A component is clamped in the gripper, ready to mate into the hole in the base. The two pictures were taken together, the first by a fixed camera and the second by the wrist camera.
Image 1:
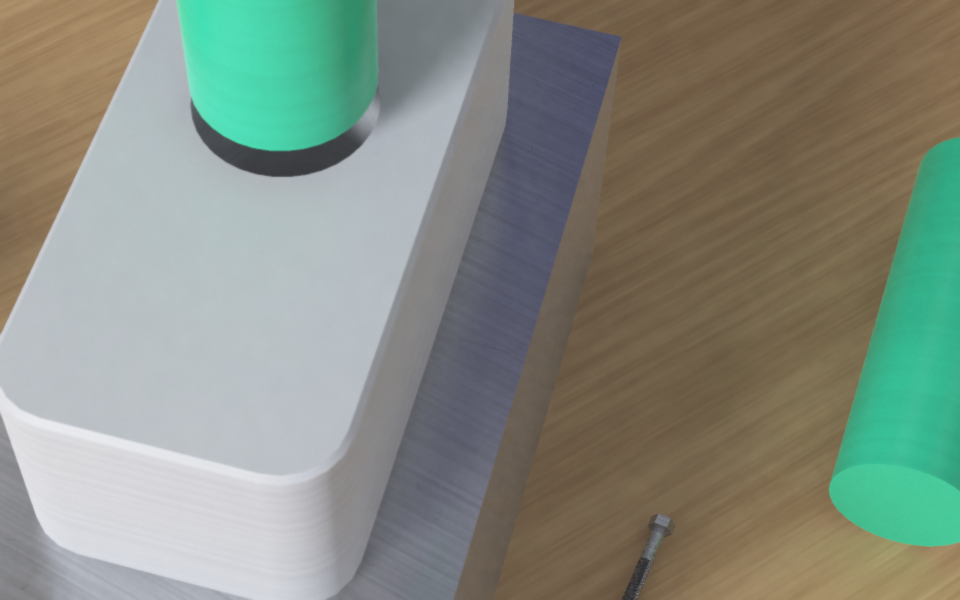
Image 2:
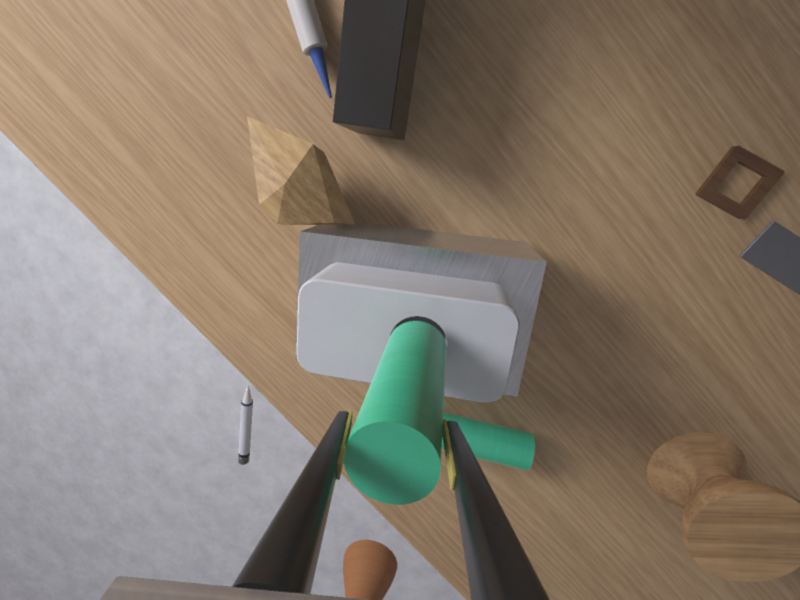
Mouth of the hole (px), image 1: (285, 101)
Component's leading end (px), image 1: (283, 75)
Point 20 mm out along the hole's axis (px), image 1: (278, 19)
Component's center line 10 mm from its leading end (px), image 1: (280, 34)
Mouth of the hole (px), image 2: (418, 343)
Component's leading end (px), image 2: (416, 348)
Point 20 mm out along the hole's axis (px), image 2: (414, 360)
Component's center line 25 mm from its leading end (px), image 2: (411, 371)
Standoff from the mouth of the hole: 6.5 mm
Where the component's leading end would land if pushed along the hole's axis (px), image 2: (418, 343)
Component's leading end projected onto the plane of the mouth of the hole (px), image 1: (285, 101)
